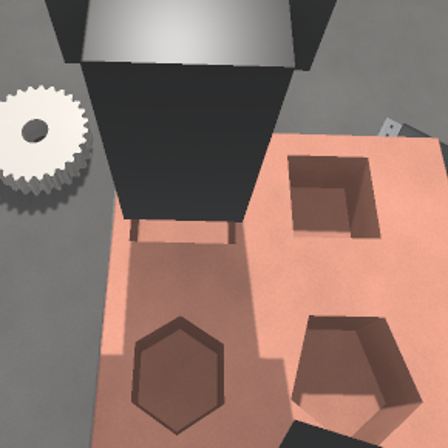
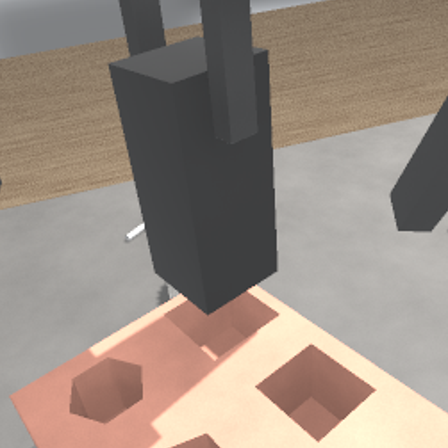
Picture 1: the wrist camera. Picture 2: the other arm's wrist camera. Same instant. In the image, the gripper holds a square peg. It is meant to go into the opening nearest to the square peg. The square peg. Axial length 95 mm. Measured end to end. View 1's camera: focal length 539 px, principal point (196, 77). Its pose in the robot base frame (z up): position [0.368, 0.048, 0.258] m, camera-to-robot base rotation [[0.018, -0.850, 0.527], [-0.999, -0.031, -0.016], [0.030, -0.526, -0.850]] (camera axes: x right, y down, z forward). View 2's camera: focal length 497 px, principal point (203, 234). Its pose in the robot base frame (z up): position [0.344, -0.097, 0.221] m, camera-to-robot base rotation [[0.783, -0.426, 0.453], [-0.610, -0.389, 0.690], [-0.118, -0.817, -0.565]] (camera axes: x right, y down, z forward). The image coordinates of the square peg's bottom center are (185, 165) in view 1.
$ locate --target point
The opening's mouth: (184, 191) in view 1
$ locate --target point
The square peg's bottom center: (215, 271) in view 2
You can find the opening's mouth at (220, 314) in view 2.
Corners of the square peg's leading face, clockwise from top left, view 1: (133, 113), (239, 116), (242, 222), (123, 219)
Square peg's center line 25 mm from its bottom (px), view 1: (185, 134)
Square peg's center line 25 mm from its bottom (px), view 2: (208, 225)
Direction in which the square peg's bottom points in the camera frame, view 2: [0.12, 0.82, 0.56]
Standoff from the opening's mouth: 26.5 mm
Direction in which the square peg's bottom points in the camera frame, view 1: [-0.03, 0.53, 0.85]
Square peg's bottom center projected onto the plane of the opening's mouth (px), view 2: (220, 314)
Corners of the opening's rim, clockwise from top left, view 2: (163, 314), (225, 276), (280, 314), (214, 360)
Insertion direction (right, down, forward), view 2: [0.12, 0.82, 0.56]
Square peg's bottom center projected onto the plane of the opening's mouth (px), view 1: (184, 191)
